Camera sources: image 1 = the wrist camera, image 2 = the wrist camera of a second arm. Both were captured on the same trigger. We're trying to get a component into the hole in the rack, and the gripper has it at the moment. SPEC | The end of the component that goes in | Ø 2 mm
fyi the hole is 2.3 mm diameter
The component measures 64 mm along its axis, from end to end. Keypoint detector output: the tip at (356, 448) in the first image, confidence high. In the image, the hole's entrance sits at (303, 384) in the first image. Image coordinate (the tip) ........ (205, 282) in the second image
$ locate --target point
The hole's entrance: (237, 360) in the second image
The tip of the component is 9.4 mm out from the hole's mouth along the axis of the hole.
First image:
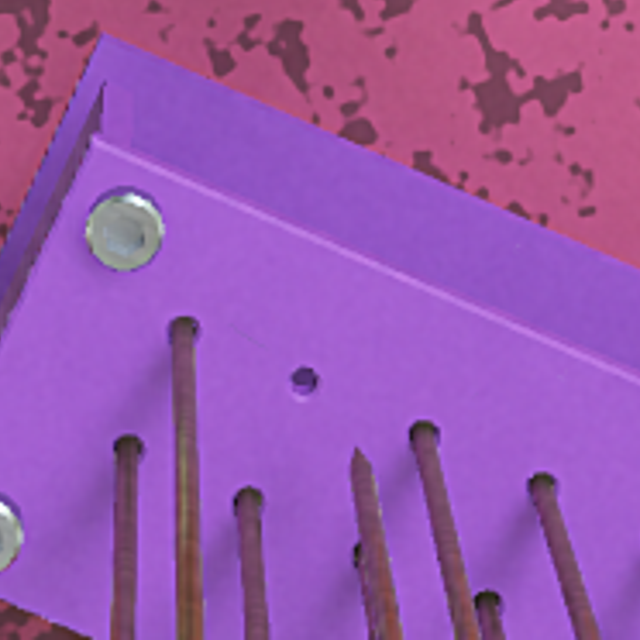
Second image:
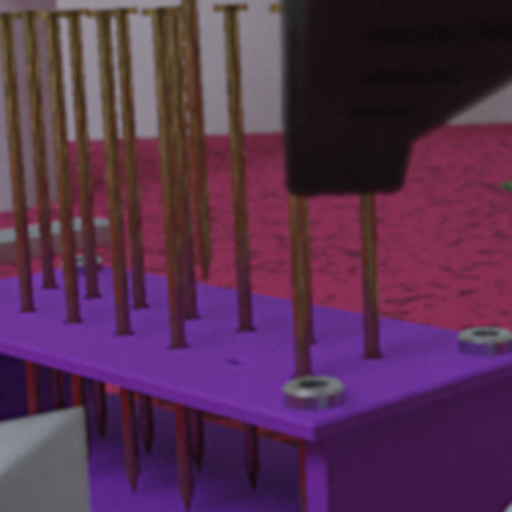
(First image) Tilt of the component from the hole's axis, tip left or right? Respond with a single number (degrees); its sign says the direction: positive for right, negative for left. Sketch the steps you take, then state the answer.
Tip at (356, 448)
20 mm back along its center line: (386, 616)
If it were straight, that would be at (385, 616)
The difference has a component of 1.5 px right
At about 14.14 px/mm, that's 1.5 / 14.14 = 0.1 mm
Its tail end leans asin(0.1 / 20) = 0° that way
=> 0
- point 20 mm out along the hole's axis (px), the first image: (322, 534)
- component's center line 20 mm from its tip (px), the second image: (196, 113)
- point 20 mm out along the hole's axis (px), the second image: (229, 194)
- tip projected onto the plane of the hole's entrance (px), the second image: (209, 359)
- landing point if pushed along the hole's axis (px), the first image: (345, 382)
